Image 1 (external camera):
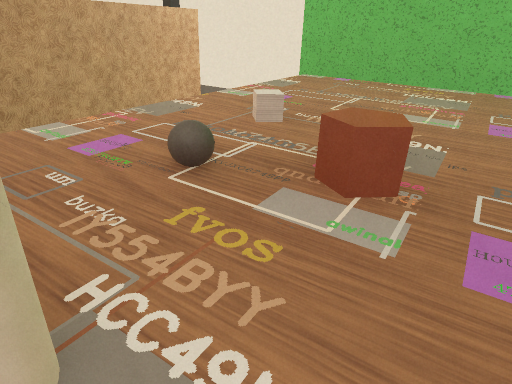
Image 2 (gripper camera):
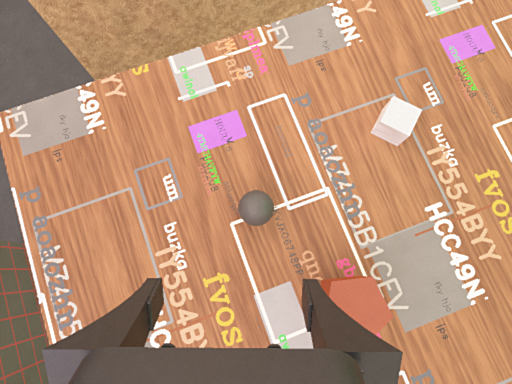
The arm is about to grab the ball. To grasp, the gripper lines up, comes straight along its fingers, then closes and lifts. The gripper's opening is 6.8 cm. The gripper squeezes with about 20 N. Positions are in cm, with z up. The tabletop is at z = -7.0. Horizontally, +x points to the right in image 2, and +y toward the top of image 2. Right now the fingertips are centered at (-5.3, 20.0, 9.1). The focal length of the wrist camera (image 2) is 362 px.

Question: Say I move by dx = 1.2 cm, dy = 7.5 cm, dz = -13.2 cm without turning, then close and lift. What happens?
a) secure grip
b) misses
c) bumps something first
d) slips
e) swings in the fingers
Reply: d
